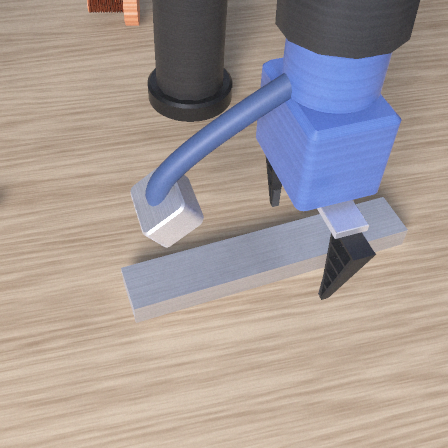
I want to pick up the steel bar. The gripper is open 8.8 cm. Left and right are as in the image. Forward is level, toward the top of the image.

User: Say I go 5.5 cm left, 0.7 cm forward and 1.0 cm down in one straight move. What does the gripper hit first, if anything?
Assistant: Nothing
